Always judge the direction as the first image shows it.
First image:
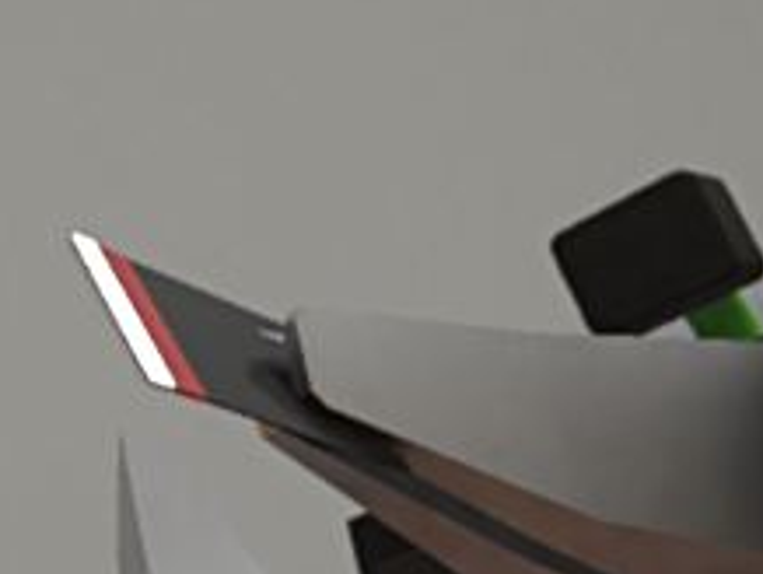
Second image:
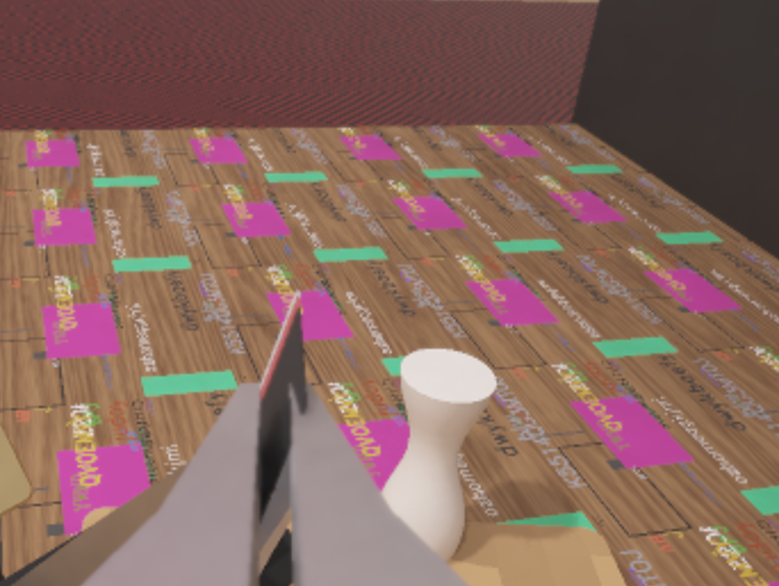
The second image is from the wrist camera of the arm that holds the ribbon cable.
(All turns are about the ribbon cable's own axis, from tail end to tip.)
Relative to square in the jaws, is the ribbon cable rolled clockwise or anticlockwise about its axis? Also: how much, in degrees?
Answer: anticlockwise, 20 degrees
